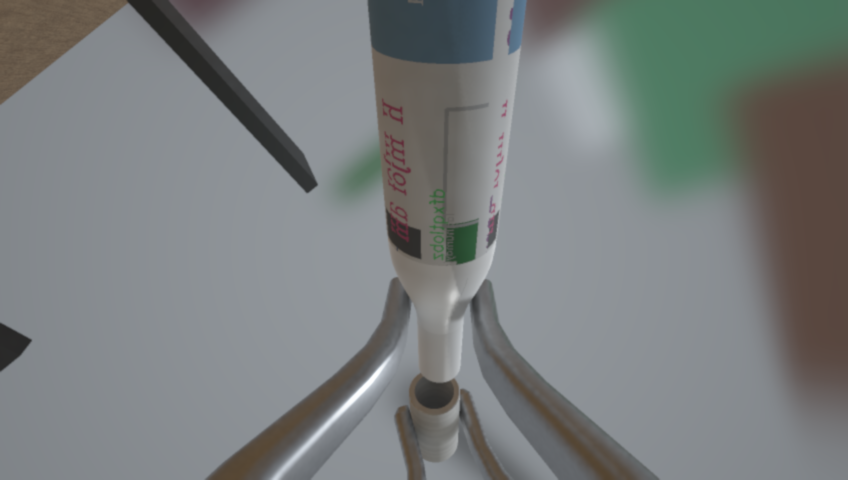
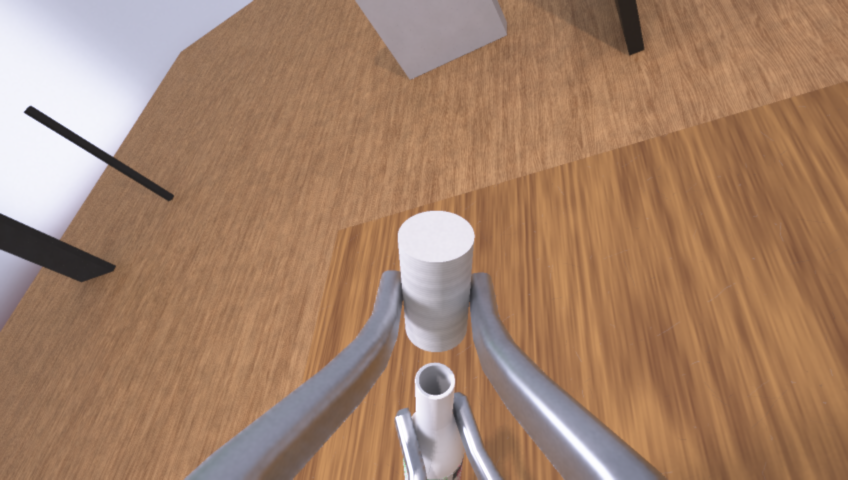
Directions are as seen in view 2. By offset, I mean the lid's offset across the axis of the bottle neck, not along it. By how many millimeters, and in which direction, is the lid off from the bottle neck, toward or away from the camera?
4.3 mm away from the camera
